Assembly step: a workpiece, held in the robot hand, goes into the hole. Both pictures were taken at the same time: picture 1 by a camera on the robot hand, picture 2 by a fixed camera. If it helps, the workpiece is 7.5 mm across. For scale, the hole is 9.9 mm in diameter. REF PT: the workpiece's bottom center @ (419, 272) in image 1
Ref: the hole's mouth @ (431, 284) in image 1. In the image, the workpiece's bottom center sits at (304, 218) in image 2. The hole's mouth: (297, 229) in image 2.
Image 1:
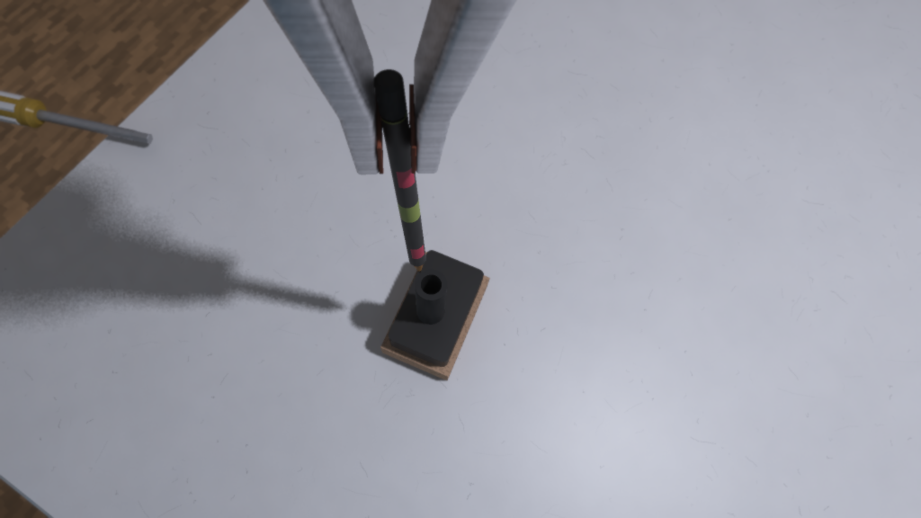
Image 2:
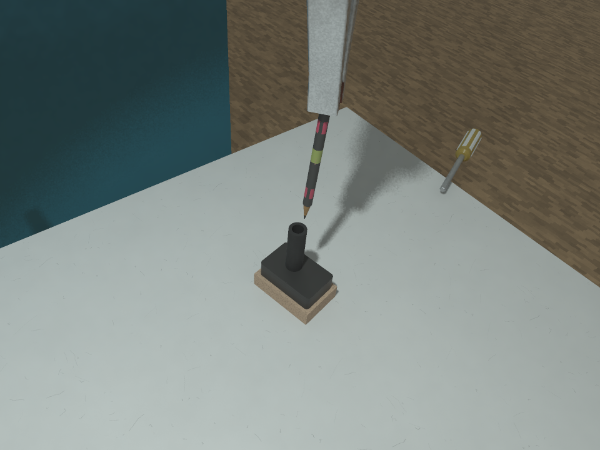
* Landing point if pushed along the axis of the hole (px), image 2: (303, 225)
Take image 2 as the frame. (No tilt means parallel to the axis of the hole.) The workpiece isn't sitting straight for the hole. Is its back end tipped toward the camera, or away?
Away
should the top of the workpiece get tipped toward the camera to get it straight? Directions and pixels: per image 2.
yes
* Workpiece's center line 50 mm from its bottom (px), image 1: (411, 223)
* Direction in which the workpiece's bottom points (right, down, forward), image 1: [-0.01, 0.39, 0.92]
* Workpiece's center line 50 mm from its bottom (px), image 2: (313, 169)
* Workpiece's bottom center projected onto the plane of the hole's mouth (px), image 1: (419, 278)
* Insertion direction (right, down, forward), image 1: [-0.05, 0.35, 0.94]
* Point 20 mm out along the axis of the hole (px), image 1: (431, 270)
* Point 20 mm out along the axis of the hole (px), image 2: (299, 211)
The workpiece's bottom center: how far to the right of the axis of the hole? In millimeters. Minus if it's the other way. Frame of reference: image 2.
4.3
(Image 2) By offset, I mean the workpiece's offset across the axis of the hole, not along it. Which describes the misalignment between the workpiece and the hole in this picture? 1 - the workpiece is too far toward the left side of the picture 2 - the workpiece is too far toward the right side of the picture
2
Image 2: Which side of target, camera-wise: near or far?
Far.
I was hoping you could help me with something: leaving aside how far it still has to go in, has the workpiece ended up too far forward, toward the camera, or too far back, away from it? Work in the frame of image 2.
back
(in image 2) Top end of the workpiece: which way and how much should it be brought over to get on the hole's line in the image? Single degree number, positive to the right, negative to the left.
-3°
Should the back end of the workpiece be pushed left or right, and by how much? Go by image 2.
Left, 3°
